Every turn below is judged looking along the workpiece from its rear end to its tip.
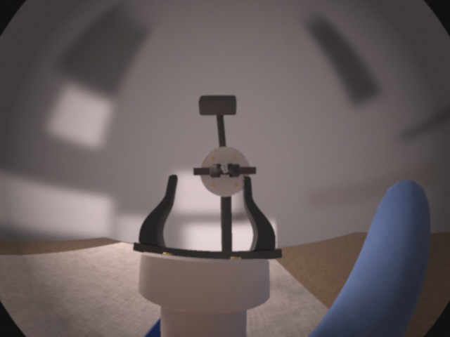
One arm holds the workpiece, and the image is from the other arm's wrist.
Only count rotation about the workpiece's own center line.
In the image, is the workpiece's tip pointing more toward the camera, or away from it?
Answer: Toward
